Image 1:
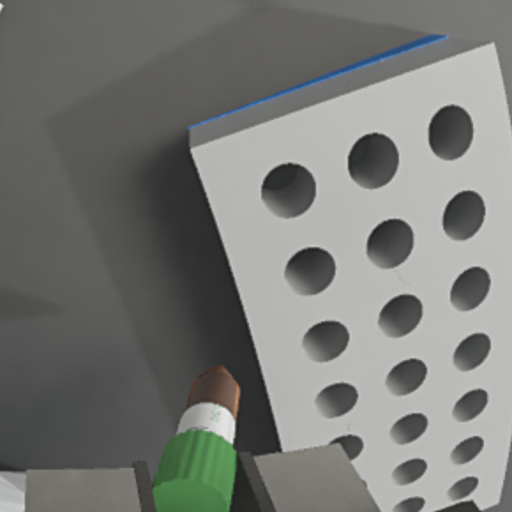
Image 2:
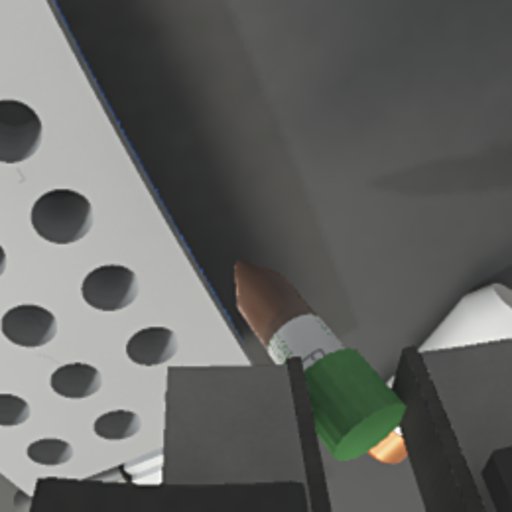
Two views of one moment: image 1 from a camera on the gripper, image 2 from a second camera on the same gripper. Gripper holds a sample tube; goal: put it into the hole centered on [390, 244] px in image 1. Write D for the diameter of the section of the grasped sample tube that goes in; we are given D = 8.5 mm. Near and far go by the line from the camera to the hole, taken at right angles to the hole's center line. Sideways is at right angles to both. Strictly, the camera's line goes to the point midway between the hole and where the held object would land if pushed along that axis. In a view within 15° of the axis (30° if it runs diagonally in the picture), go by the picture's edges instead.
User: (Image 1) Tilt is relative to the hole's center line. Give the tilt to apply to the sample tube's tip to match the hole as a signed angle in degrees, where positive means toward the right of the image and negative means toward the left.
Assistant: -4°

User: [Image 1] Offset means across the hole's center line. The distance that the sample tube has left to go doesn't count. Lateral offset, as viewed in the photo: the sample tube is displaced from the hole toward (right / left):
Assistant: Left

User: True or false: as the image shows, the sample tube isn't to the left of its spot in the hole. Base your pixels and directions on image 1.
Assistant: False

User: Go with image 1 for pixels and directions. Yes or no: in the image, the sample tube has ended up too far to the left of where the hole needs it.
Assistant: Yes

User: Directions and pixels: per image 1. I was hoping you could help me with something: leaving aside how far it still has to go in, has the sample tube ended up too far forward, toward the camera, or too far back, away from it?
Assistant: back

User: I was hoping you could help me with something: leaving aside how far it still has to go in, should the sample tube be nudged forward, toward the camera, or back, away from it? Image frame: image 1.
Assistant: forward

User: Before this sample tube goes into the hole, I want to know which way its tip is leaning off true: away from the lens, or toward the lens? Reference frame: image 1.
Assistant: Away from the lens

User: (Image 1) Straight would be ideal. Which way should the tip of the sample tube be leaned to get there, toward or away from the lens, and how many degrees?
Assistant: Toward the lens, 9°
